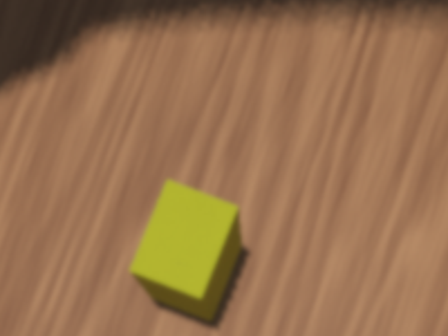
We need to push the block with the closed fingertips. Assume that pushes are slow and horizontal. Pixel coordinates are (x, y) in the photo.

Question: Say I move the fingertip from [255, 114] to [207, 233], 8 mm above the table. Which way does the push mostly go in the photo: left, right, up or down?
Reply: down

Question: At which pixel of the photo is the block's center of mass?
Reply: [191, 256]

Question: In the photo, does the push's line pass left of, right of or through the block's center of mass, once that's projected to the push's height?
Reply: Through it

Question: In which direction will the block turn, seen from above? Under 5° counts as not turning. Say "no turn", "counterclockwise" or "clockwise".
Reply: no turn
